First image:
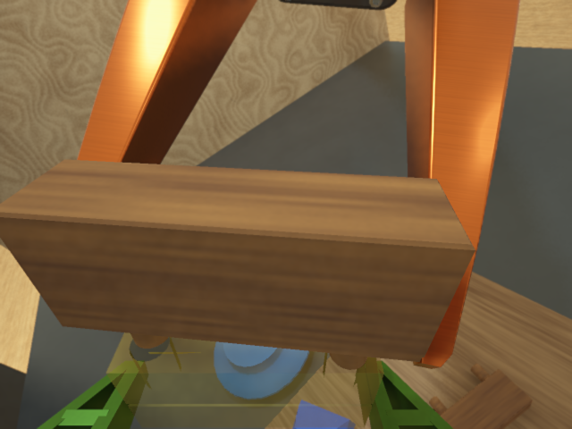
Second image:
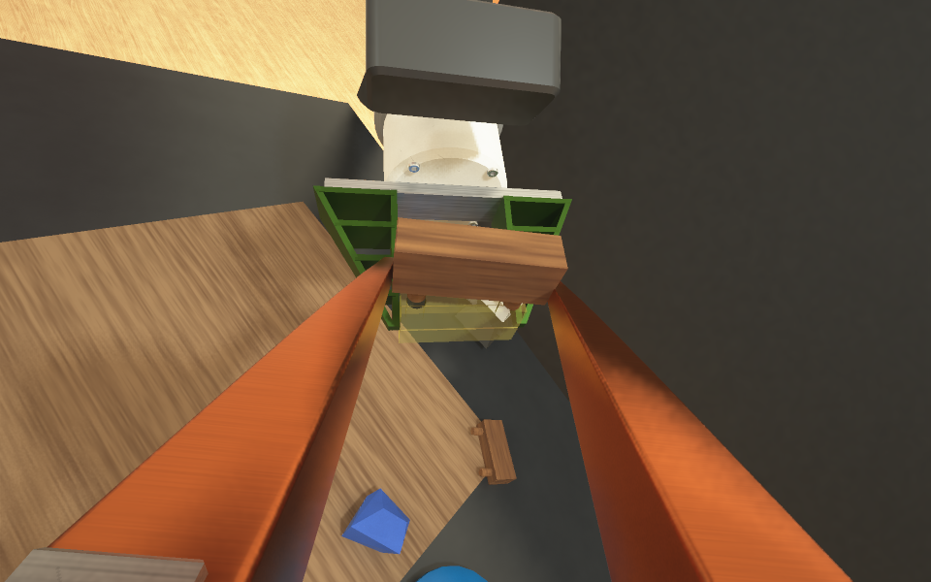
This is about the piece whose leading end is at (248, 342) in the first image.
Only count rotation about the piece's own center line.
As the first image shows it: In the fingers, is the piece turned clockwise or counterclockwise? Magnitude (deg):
counterclockwise, 5 degrees

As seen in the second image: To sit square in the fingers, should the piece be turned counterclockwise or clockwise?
clockwise

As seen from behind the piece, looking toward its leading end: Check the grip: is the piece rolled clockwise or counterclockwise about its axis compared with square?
counterclockwise
